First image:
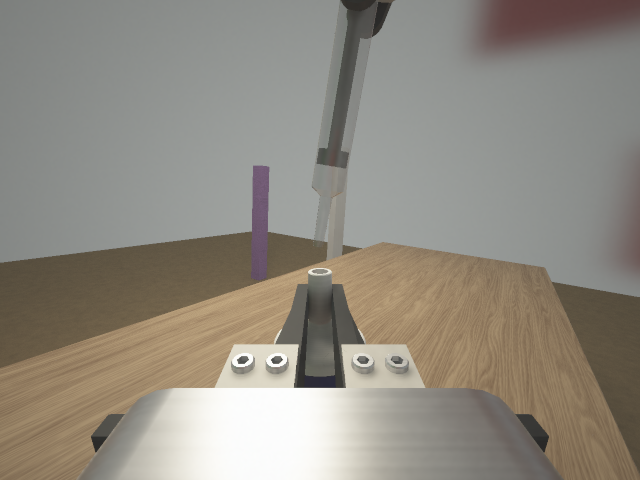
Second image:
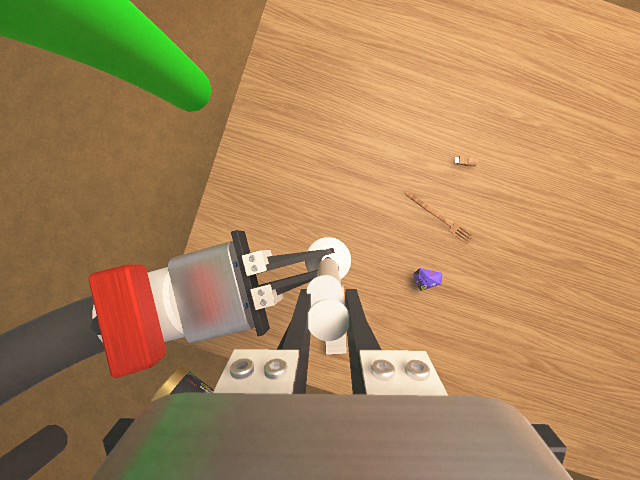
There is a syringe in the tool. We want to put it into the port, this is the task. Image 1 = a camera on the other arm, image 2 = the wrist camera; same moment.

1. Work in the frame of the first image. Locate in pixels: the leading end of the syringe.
(318,245)
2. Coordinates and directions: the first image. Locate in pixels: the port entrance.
(320,271)
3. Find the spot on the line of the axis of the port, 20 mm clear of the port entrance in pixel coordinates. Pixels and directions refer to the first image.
(320,225)
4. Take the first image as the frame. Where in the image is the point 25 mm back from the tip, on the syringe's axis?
(327,187)
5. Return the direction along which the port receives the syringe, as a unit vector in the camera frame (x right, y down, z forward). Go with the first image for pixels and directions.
[0.00, 0.98, 0.20]
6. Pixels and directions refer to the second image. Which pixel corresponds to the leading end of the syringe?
(328,260)
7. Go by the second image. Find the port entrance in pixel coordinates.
(327,261)
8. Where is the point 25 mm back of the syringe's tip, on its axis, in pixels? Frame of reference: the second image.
(328,268)
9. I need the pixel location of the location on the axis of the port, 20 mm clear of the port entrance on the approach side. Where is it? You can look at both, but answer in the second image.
(327,262)
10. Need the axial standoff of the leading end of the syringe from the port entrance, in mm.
11.1
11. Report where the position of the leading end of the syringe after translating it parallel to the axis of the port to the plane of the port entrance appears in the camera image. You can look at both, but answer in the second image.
(328,260)
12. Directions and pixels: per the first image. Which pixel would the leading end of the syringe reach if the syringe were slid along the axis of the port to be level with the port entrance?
(318,271)
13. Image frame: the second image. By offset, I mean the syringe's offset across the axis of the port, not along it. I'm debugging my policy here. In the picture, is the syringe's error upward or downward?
Upward
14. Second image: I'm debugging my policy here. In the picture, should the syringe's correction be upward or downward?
Downward
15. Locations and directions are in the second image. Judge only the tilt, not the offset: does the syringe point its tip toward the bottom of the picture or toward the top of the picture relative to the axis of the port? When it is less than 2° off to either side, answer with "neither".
Up
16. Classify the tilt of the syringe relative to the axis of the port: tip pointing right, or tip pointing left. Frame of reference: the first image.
Left
